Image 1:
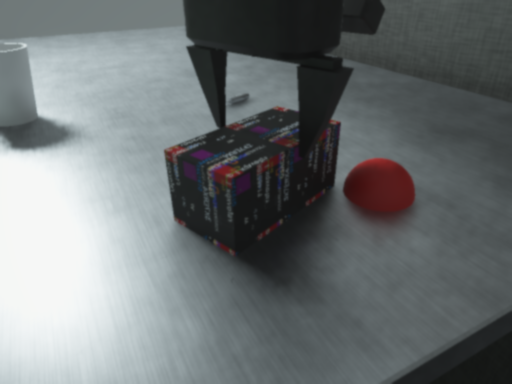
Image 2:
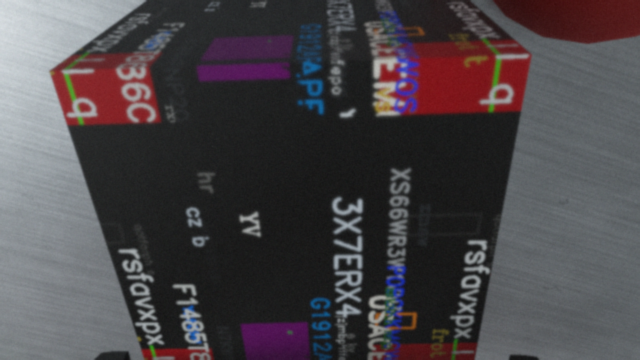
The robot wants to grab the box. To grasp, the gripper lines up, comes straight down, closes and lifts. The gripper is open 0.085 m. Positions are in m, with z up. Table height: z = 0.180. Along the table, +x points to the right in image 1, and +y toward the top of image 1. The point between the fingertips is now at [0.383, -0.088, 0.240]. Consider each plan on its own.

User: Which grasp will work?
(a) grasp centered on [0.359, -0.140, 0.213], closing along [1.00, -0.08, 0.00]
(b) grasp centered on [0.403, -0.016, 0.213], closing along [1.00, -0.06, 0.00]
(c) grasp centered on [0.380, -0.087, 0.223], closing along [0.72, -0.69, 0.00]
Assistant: (c)

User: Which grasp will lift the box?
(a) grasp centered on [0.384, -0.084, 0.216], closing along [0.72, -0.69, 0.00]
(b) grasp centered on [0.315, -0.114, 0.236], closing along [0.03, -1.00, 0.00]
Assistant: (a)

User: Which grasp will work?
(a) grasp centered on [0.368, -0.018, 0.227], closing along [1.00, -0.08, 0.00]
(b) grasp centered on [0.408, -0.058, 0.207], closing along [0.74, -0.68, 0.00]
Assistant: (b)

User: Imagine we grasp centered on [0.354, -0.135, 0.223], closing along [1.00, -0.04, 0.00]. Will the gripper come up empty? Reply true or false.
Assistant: true

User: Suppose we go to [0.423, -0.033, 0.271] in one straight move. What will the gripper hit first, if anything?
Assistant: Nothing

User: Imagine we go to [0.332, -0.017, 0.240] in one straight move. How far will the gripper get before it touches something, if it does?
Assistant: About 0.010 m

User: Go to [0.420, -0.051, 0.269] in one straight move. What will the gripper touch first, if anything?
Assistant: Nothing

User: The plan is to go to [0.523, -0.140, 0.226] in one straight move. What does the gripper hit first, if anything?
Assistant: The box

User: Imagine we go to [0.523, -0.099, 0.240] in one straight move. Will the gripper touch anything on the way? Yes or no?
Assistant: Yes
